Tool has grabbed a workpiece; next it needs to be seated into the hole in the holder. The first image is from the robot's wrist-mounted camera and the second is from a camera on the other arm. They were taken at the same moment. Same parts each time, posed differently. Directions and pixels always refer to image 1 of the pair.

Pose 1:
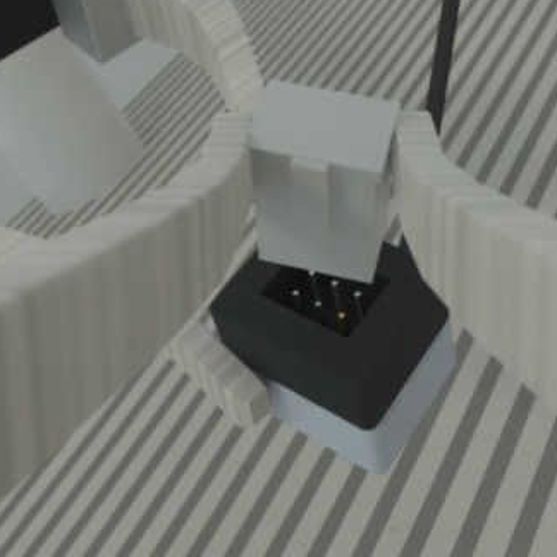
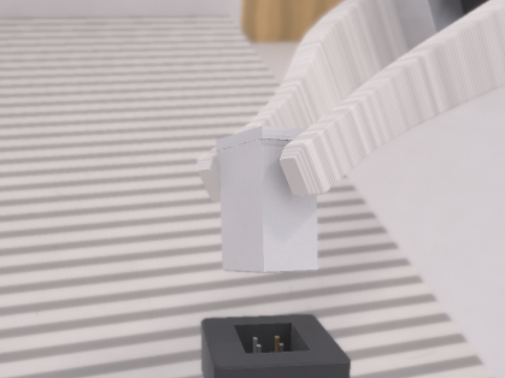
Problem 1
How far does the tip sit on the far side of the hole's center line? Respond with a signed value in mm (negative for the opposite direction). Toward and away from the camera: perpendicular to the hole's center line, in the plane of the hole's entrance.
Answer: -2
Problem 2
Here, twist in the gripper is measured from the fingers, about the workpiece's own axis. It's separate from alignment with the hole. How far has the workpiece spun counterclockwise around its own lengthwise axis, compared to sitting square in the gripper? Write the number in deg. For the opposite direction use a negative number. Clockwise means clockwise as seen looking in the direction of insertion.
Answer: -14.5
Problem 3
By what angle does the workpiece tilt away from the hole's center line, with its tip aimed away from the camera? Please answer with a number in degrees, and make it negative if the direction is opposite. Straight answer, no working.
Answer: 8.0
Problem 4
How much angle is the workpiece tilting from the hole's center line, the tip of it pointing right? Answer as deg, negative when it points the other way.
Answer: -7.6
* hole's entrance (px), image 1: [324, 286]
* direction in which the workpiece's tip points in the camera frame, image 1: [0.02, 0.74, 0.68]

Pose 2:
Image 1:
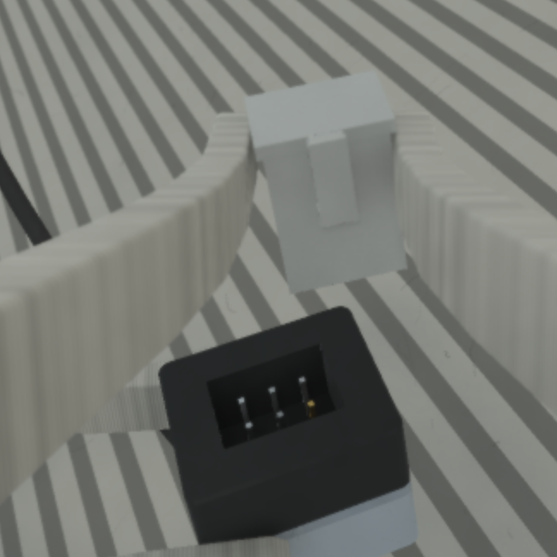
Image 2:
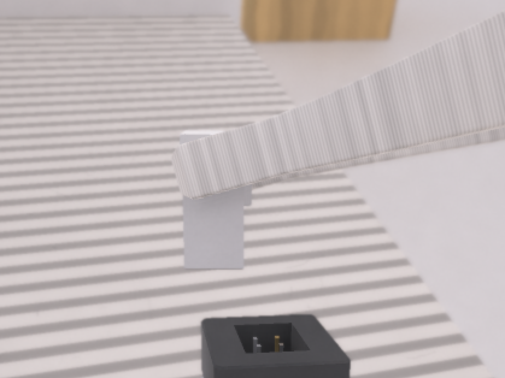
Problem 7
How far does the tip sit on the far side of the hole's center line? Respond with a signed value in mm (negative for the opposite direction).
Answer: 10
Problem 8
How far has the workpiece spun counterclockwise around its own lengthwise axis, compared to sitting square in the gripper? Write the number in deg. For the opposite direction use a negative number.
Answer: 9.7
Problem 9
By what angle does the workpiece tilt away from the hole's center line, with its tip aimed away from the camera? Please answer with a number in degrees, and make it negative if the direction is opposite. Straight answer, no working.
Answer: 0.0
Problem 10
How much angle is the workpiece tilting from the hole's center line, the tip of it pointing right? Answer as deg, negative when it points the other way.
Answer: 0.0
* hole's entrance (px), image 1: [274, 394]
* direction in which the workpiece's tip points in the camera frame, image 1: [0.14, 0.87, 0.48]
